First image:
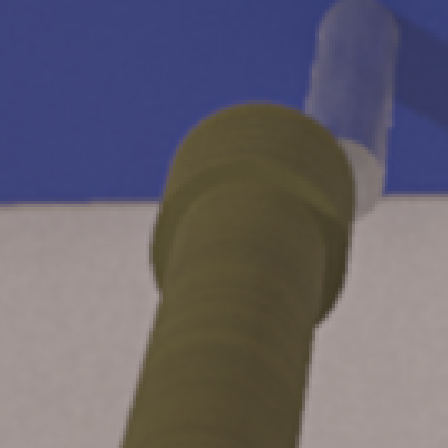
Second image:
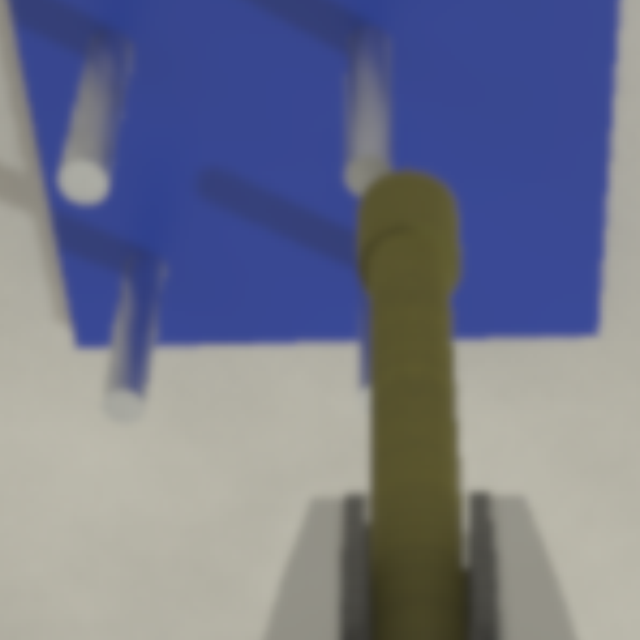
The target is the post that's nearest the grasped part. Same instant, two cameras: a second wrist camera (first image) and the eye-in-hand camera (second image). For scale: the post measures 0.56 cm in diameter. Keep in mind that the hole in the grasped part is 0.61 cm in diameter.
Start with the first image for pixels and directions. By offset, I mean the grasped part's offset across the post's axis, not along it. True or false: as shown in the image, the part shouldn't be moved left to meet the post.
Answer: True
